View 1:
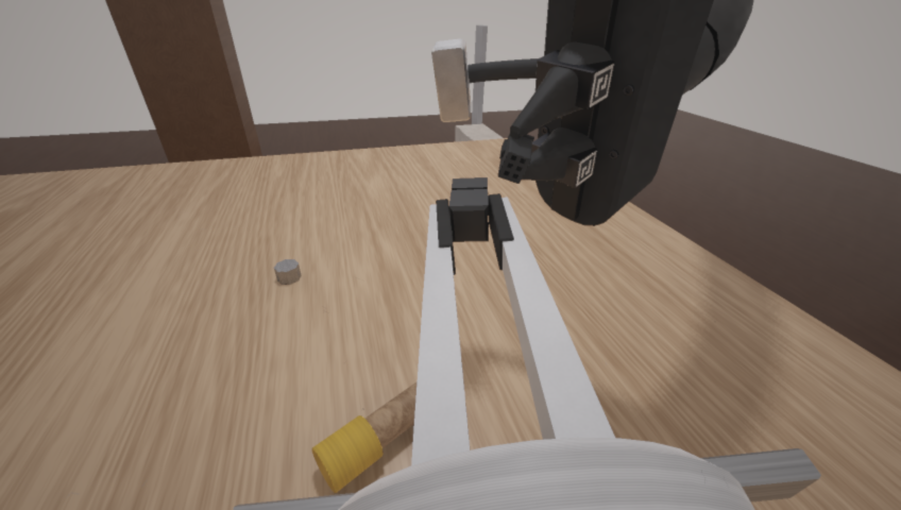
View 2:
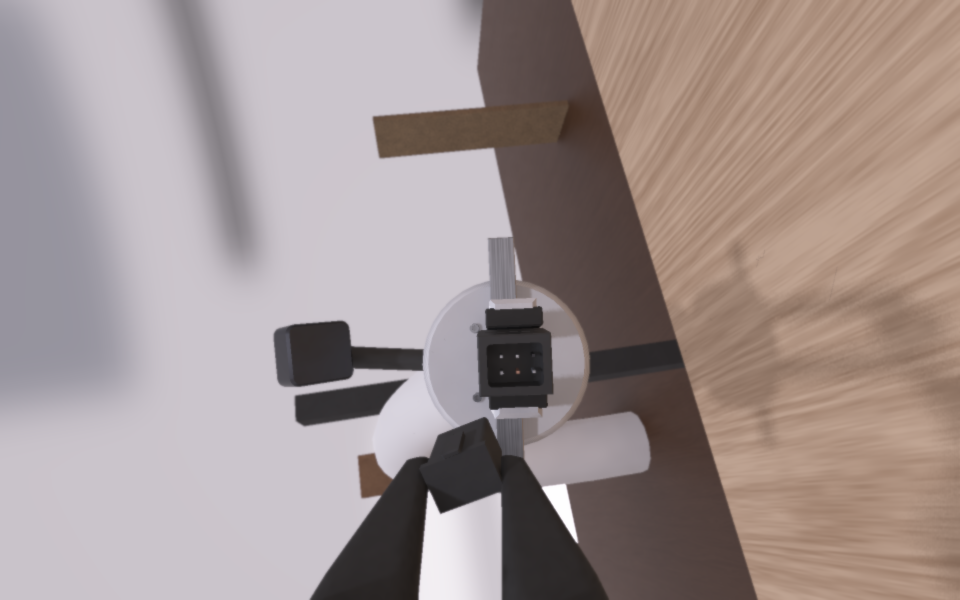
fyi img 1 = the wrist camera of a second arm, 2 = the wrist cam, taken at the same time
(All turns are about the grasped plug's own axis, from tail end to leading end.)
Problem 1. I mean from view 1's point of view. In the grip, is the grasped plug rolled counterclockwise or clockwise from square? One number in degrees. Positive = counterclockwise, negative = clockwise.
-20

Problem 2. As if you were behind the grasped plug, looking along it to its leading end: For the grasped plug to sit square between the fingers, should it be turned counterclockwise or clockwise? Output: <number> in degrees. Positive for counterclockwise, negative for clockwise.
-20
